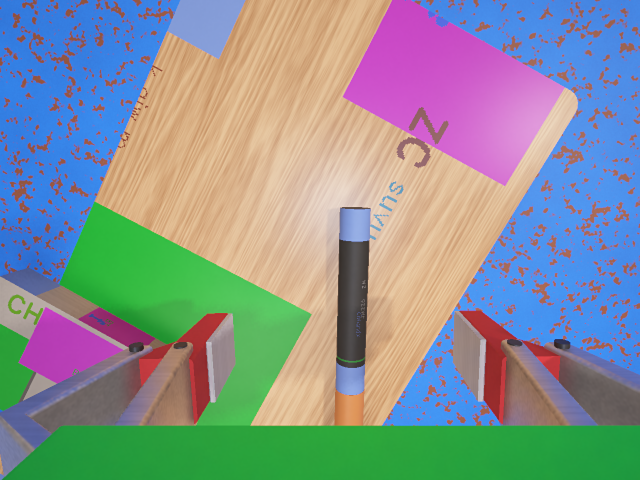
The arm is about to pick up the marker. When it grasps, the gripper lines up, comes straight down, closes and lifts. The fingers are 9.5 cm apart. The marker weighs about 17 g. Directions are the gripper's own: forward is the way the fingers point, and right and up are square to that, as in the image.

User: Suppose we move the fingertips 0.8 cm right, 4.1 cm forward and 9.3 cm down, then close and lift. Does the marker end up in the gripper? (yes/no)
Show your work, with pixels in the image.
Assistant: Open fingertips: (275, 461) and (441, 461)
Their height above the table: 0.8 cm
Way in: clear.
The fingers overlap it by 0.8 cm from their tips.
Width at the pads: 1.5 cm
Once gripped, the pads press on it about 5° from head-on.
Weight: about 17 g
Center of mass: (351, 336), 6.8 cm horizontally from the middle of where it's gripped
The pads can hold that.
Answer: yes
